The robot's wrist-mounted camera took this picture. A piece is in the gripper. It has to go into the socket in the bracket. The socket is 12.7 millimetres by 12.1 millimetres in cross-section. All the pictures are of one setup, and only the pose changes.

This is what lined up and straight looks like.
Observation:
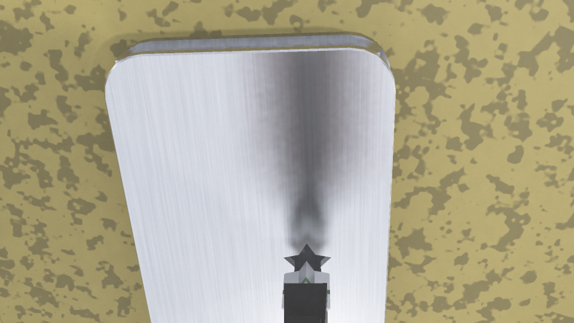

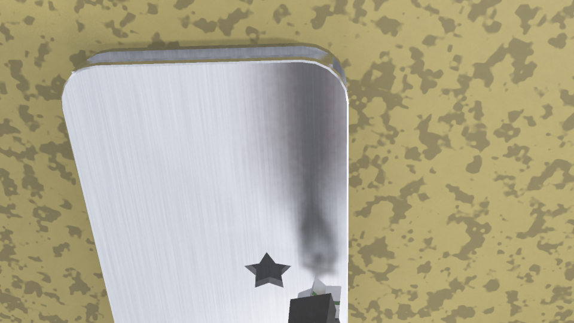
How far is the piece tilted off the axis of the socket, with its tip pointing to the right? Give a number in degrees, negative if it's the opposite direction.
+5
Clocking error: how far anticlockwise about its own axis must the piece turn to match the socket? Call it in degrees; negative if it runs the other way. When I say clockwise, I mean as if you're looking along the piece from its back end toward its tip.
-14
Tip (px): [321, 294]
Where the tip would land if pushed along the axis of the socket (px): [321, 280]

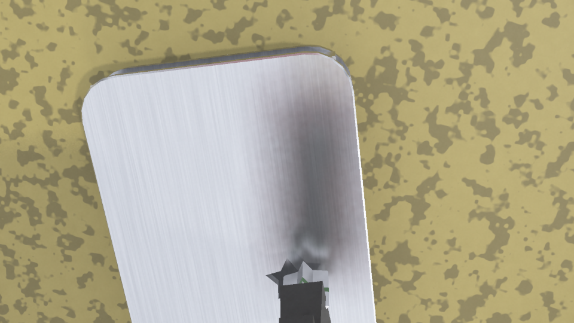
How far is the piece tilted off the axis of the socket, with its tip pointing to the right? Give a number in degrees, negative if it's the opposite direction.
-2
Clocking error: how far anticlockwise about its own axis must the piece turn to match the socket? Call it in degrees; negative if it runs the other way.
-3
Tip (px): [307, 278]
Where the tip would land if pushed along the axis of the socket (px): [307, 272]

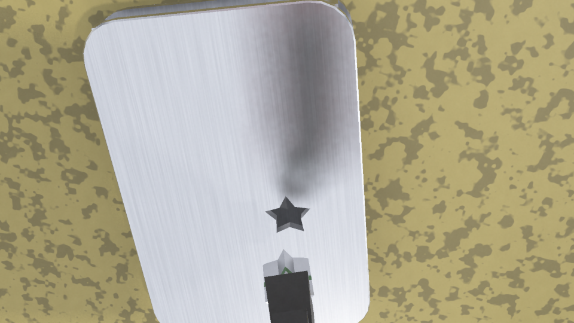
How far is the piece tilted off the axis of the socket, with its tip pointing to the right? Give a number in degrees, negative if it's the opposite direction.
-7
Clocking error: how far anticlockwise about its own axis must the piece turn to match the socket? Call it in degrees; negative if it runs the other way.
-1
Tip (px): [286, 266]
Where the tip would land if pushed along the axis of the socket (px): [289, 224]

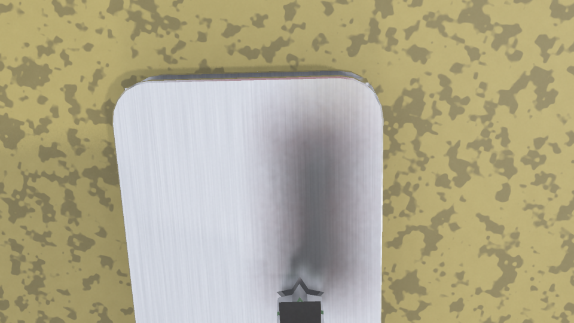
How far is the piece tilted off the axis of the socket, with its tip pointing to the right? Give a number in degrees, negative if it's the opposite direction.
-4
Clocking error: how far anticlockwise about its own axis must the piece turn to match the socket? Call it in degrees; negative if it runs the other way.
0
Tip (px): [299, 302]
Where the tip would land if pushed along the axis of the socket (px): [300, 299]

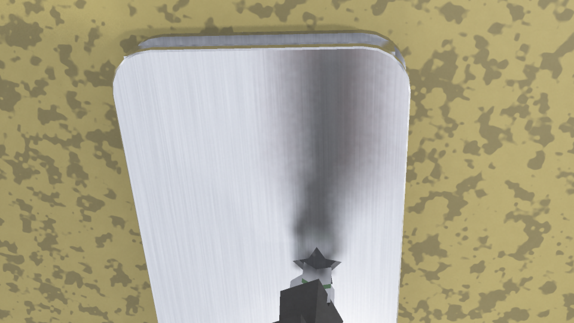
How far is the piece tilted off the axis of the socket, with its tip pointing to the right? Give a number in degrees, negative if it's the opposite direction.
0
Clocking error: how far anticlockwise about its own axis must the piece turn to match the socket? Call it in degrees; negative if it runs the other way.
-24
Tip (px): [314, 278]
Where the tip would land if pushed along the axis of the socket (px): [314, 272]

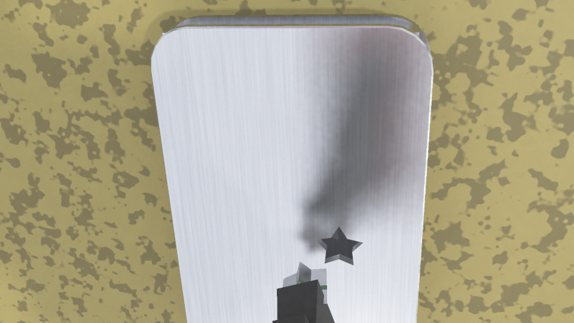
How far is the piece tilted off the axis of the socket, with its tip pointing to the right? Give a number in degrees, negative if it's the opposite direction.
-7
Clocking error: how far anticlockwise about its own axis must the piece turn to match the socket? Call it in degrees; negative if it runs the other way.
-16
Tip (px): [307, 278]
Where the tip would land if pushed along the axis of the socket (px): [311, 258]

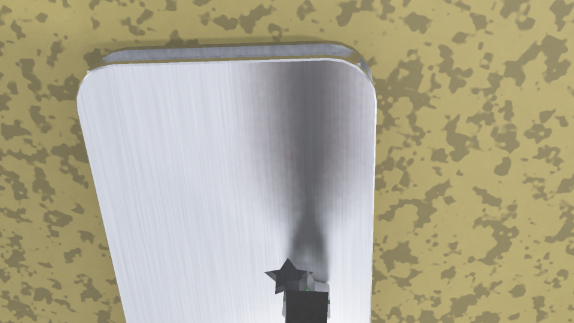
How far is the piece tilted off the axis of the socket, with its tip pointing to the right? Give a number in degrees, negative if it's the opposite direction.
0
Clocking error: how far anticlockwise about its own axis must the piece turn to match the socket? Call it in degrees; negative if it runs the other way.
+4
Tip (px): [306, 288]
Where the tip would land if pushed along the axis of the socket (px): [306, 287]
